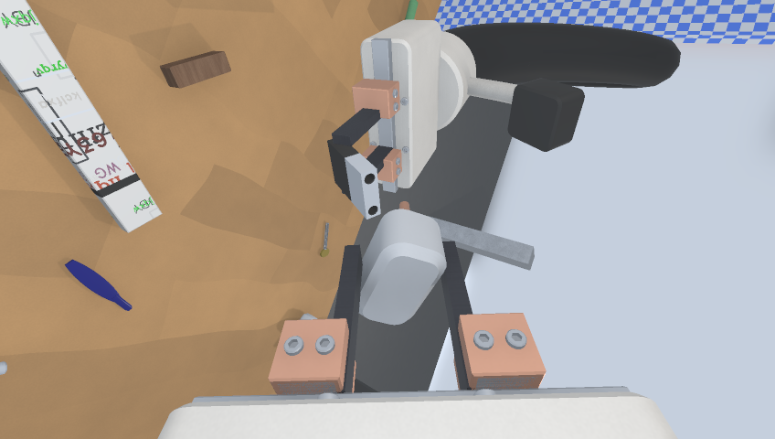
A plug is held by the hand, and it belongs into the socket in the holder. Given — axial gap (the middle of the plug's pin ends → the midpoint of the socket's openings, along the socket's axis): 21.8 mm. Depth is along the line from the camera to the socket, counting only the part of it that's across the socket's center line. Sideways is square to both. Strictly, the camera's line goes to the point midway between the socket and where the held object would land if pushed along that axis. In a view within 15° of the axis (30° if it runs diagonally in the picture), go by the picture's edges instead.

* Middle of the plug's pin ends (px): (396, 220)
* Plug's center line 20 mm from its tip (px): (397, 251)
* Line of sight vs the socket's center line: 42 degrees
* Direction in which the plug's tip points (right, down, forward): [0.00, -0.61, 0.80]
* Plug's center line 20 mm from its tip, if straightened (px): (421, 247)
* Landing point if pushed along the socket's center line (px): (373, 197)
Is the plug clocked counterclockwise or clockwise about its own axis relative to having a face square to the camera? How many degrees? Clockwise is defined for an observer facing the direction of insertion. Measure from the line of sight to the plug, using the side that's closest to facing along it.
23 degrees clockwise
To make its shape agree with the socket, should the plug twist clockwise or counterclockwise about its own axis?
Counterclockwise
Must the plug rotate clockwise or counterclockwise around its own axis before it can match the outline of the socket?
Counterclockwise
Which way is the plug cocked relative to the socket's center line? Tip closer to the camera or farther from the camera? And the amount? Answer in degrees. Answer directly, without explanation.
18 degrees farther
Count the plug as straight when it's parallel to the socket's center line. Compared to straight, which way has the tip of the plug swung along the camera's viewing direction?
Away from the camera
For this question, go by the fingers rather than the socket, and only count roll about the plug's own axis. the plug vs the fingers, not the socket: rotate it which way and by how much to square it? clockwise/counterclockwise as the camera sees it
counterclockwise, 24°
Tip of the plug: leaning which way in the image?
Right
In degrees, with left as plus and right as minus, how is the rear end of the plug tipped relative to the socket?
+24°
